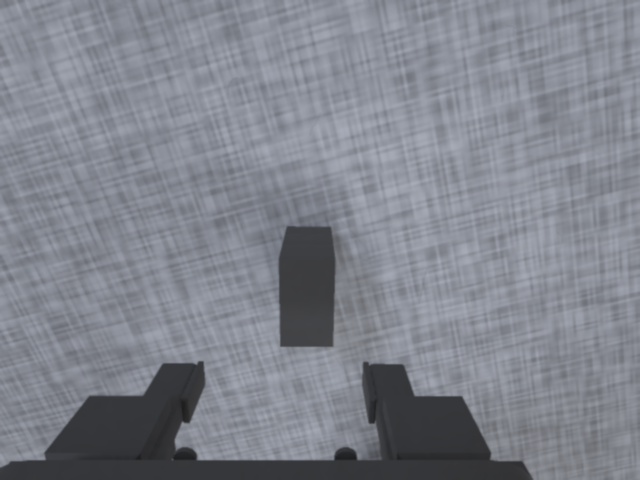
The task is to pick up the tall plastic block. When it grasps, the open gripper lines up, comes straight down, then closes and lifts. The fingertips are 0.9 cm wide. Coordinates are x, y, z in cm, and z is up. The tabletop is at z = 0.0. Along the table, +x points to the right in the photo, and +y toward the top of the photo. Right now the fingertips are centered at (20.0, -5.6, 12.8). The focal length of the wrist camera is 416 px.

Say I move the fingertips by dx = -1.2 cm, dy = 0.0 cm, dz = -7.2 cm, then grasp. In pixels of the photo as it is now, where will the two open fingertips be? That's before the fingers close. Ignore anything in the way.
(217, 285) and (322, 286)

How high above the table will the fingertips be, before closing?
5.6 cm

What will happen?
A finger hits the tall plastic block on the way in.

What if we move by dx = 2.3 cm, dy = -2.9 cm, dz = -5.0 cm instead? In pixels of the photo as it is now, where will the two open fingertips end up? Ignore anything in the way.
(285, 362) and (397, 362)

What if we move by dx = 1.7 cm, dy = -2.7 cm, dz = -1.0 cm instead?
(261, 417) and (400, 417)

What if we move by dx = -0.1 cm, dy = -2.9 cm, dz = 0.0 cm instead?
(209, 442) and (357, 442)

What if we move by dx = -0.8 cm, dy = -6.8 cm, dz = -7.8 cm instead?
(235, 391) and (329, 391)

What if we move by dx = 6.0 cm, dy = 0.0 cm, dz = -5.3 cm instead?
(364, 302) and (478, 302)

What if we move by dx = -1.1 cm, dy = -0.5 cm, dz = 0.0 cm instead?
(174, 385) and (329, 385)

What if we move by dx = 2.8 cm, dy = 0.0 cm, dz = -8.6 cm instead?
(297, 275) and (396, 276)

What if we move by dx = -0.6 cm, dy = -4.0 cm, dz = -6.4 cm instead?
(230, 364) and (334, 365)
